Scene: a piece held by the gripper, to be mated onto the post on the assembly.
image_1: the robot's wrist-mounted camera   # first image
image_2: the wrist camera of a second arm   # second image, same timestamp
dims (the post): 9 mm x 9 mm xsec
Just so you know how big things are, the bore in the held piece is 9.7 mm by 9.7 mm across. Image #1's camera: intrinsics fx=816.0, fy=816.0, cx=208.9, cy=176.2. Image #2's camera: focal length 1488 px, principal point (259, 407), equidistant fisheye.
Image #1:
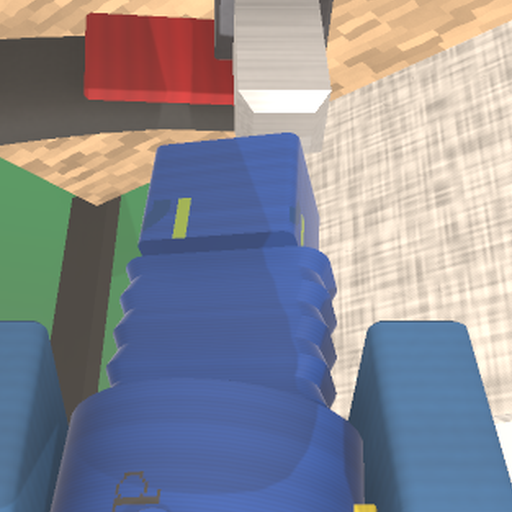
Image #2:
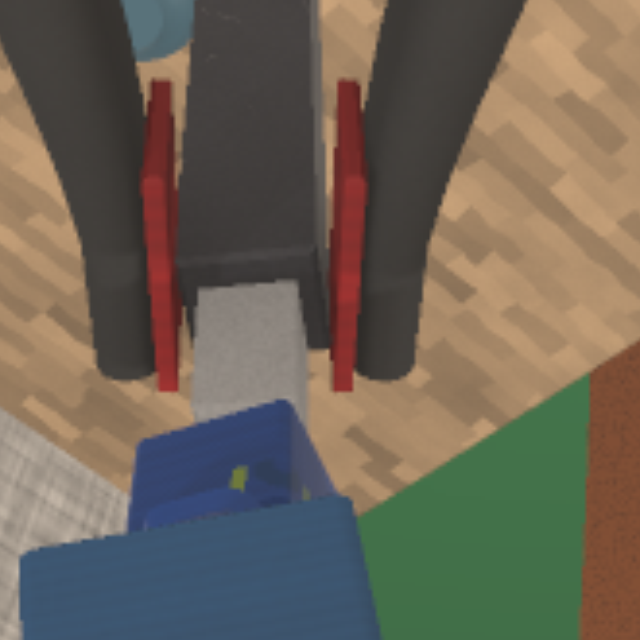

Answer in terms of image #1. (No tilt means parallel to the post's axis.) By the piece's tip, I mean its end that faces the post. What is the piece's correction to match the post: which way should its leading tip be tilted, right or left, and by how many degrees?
Left, 6 degrees
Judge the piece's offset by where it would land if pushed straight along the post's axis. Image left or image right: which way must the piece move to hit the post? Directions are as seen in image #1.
Image right
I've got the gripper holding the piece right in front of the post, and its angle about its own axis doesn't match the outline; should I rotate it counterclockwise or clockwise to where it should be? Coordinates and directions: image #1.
Rotate it 15° clockwise.
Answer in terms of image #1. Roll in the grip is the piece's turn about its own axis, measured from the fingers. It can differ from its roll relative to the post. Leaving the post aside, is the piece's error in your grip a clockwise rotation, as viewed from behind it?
No
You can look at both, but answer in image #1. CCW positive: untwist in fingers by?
-15°
